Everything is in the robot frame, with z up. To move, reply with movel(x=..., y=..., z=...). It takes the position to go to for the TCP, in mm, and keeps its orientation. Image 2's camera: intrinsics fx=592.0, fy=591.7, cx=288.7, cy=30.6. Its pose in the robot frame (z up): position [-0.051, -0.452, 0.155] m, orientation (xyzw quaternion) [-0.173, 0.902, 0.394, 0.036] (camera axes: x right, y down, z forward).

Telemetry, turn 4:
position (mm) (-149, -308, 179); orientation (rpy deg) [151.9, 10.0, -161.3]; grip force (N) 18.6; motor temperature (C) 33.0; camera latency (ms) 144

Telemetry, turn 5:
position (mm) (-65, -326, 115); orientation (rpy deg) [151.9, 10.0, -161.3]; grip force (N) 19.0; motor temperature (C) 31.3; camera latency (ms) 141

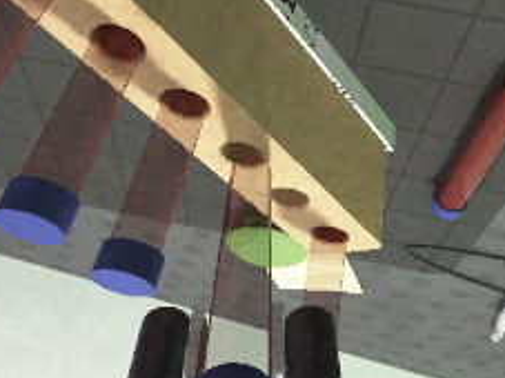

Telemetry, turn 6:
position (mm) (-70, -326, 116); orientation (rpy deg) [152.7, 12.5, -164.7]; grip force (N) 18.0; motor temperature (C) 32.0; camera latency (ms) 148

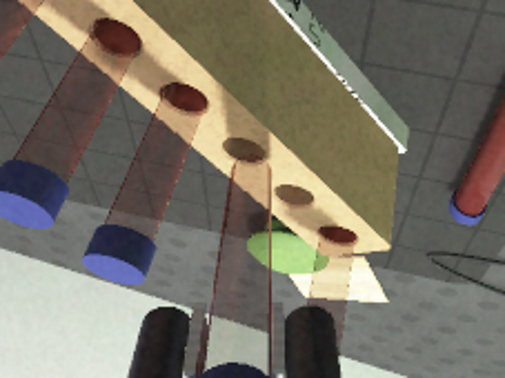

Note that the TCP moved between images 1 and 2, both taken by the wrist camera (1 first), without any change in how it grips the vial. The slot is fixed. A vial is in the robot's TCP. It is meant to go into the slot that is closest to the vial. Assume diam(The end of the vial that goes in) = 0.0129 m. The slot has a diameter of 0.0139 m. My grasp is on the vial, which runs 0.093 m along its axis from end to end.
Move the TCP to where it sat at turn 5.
movel(x=-65, y=-326, z=115)
